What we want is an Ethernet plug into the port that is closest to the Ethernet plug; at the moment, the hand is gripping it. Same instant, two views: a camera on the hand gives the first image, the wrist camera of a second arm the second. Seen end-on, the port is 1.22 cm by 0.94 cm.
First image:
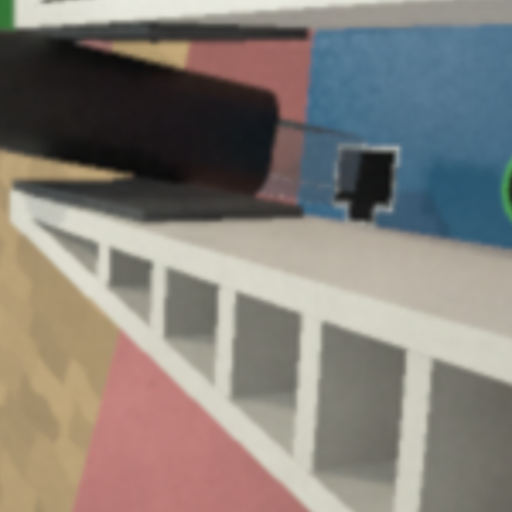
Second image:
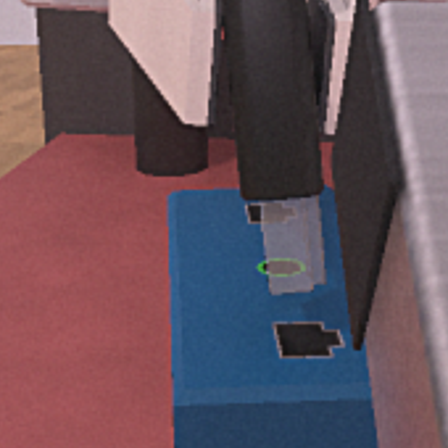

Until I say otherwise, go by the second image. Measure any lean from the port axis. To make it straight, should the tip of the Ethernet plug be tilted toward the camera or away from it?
The tip should be tilted 6° away from the camera.
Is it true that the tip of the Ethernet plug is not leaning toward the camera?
No
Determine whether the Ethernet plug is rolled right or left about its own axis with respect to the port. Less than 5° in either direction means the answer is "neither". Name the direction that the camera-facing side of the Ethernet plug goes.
neither
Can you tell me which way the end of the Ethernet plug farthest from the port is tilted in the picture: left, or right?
Left
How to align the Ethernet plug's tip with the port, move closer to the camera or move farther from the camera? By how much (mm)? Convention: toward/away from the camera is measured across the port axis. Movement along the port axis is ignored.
2.9 mm closer
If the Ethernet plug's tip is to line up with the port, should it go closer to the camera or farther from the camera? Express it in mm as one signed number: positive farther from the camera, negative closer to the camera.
-2.9
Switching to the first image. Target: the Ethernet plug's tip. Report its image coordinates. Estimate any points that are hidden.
[328, 160]
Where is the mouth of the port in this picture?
[364, 177]
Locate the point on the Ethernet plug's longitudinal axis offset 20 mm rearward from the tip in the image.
[202, 133]
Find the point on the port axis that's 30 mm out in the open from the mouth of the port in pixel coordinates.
[162, 154]
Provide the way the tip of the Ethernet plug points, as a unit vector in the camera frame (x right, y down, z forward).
[0.88, 0.20, 0.43]
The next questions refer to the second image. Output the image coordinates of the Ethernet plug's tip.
[289, 283]
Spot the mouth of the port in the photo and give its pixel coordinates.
[301, 339]
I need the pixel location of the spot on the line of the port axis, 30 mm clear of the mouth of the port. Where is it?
[299, 155]
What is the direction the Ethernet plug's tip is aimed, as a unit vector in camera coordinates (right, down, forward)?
[0.11, 0.98, 0.15]
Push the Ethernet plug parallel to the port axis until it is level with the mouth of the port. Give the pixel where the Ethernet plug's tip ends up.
[290, 331]
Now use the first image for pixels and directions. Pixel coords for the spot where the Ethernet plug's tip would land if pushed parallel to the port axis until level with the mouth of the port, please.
[380, 166]
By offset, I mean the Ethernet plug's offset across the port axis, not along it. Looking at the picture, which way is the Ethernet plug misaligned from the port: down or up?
Up
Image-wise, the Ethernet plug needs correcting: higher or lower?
Lower
